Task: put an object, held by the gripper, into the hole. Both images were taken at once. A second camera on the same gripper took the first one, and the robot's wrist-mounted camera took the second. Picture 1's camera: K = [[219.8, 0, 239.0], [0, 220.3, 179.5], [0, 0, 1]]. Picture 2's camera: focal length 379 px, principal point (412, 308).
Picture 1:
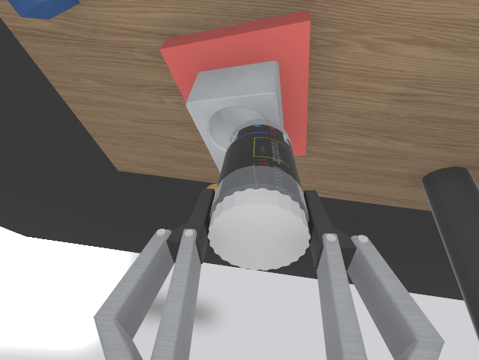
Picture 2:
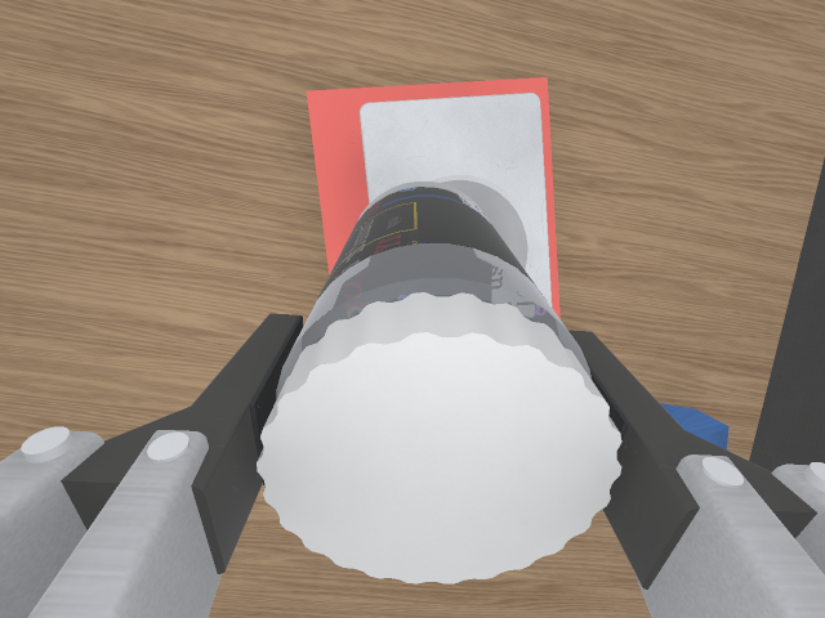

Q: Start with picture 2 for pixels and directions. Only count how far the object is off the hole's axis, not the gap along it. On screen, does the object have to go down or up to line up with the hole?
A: Up
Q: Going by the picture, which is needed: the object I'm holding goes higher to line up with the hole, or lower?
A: higher
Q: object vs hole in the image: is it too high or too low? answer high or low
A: low
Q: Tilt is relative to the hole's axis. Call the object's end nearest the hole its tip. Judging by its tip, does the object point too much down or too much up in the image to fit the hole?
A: up
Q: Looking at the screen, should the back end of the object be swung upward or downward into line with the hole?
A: upward
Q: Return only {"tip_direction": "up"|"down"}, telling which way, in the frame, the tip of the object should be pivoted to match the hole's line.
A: {"tip_direction": "down"}
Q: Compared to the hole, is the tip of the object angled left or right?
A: Right.
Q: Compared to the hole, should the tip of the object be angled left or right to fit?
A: Left.
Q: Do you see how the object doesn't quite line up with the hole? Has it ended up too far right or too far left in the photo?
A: It's ended up too far left.
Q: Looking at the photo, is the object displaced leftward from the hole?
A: Yes
